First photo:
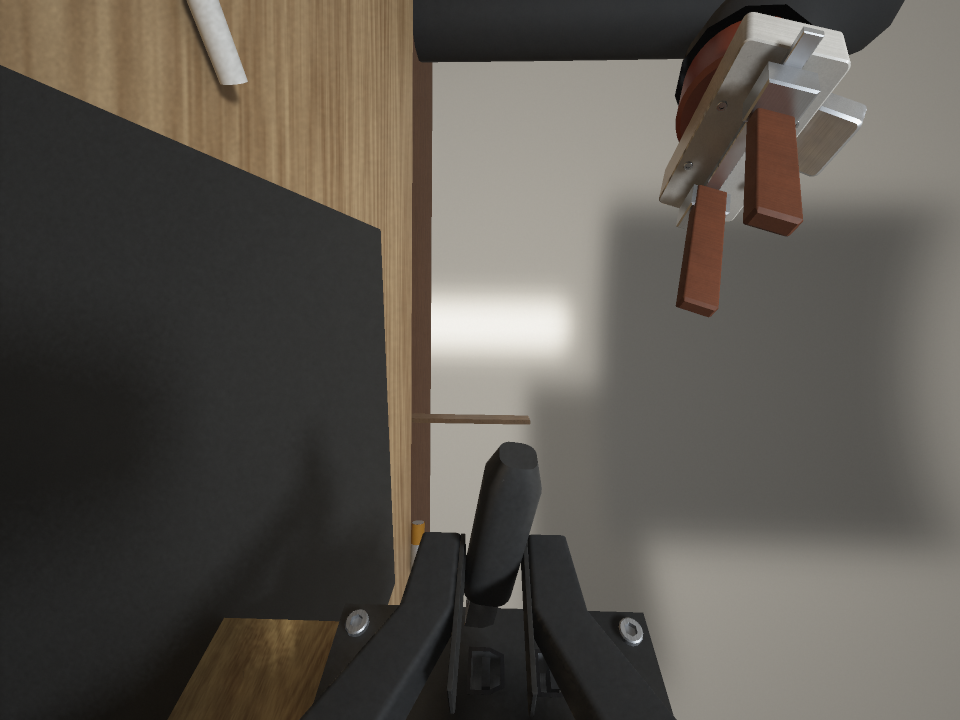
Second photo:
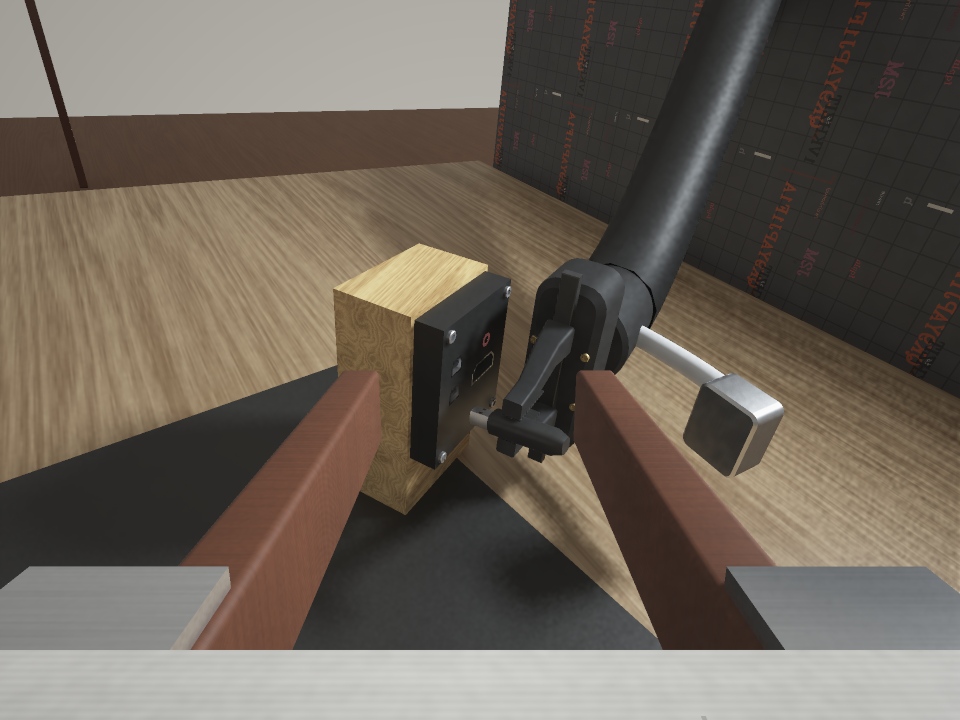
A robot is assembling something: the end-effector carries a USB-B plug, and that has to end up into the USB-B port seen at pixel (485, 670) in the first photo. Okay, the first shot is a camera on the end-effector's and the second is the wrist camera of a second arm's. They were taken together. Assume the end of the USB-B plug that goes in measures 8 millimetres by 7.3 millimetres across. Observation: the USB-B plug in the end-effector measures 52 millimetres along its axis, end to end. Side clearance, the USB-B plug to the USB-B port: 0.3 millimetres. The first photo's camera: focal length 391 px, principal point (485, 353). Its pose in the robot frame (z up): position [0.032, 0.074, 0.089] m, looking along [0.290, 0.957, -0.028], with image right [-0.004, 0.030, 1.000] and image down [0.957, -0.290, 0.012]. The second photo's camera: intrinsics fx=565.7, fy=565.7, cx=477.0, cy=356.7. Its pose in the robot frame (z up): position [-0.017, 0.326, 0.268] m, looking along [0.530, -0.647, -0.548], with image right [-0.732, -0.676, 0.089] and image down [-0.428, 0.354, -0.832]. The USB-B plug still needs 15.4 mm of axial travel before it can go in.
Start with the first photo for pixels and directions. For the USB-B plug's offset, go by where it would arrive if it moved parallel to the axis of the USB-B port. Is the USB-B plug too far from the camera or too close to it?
Too far from the camera, by 6.7 mm.
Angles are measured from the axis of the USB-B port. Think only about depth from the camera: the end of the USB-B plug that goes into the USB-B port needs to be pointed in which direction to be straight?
Away from the camera
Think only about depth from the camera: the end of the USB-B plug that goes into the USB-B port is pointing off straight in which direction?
Toward the camera
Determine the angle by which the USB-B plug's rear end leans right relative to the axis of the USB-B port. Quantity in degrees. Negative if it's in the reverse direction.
9
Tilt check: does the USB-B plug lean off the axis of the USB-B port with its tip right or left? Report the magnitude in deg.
left, 9°
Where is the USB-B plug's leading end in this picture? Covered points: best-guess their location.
(479, 612)
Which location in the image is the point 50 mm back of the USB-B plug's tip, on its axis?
(516, 462)
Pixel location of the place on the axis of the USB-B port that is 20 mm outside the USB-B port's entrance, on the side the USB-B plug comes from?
(485, 632)
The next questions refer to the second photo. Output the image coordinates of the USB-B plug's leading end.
(473, 413)
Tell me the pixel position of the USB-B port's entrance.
(454, 393)
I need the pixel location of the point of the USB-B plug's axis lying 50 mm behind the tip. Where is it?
(562, 444)
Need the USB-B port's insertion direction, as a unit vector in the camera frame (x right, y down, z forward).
[-0.87, -0.33, 0.36]
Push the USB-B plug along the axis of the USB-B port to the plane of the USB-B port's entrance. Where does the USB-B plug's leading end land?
(447, 402)
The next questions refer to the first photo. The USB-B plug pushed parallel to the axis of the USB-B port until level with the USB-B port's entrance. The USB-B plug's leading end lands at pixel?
(480, 641)
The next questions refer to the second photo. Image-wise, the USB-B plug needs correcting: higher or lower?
Higher
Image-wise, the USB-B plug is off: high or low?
Low
